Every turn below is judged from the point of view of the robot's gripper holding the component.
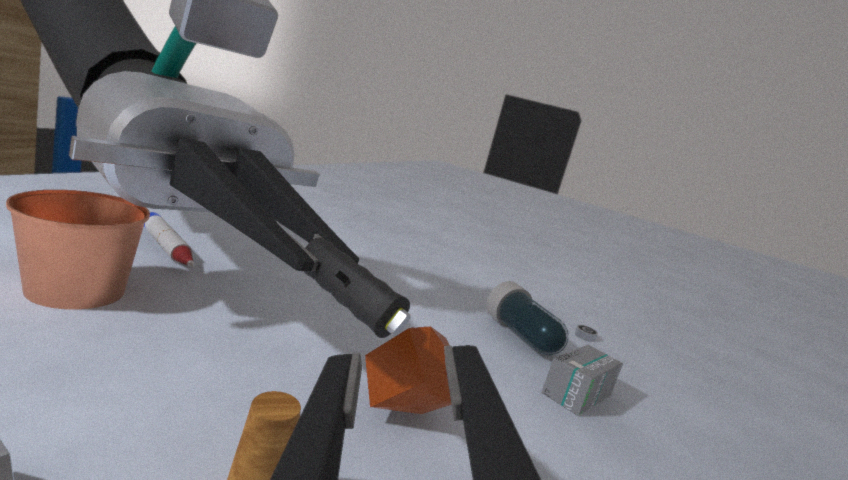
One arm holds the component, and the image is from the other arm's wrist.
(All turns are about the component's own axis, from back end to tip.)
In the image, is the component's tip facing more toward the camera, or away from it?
Toward
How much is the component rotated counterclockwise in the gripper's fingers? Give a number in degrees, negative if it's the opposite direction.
31.7
